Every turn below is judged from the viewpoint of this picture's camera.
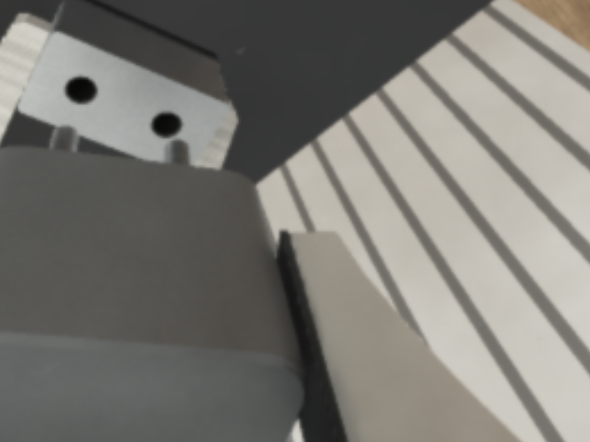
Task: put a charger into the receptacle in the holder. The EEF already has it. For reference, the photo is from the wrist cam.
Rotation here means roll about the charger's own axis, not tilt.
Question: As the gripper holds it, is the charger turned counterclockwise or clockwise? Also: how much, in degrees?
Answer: 10° clockwise
